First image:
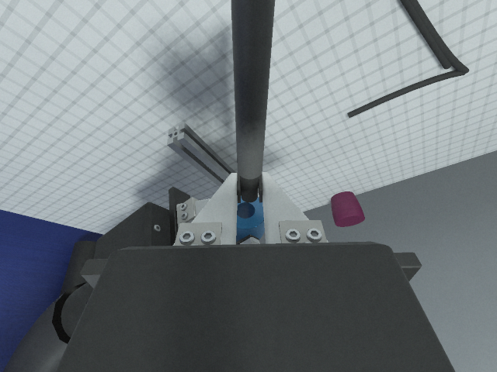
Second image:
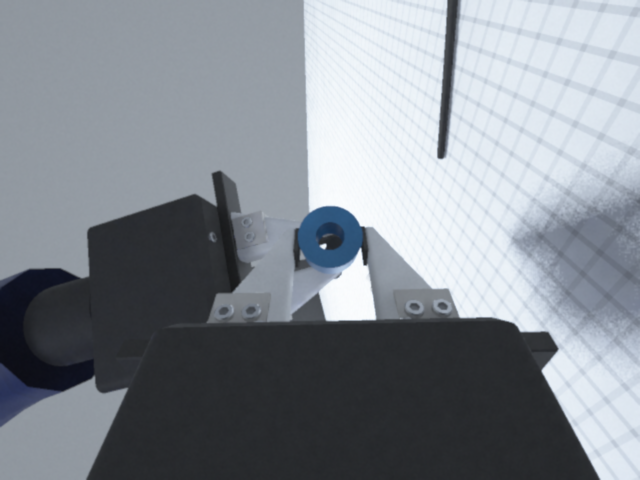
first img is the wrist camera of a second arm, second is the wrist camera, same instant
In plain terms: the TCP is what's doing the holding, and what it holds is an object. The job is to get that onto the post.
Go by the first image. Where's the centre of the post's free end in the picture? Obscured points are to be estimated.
[249, 197]
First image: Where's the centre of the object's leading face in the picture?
[245, 210]
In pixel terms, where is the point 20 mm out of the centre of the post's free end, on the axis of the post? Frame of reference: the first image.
[248, 216]
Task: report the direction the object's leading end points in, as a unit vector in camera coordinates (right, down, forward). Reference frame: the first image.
[0.02, -0.64, -0.77]
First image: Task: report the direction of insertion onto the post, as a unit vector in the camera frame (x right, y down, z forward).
[0.02, -0.64, -0.77]
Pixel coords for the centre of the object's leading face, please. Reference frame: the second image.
[330, 245]
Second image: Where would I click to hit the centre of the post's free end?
[335, 243]
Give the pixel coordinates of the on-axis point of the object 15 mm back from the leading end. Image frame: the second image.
[330, 238]
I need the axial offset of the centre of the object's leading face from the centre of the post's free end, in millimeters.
8 mm
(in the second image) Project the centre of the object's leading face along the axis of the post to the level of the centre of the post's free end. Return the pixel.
[330, 249]
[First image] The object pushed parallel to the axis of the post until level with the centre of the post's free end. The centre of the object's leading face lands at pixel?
[245, 201]
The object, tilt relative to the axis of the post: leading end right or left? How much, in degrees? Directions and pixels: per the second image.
0°
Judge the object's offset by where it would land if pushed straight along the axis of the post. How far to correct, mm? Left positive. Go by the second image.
-2 mm
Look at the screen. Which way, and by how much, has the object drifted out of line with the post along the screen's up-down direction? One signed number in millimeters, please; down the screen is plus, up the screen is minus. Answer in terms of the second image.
+3 mm
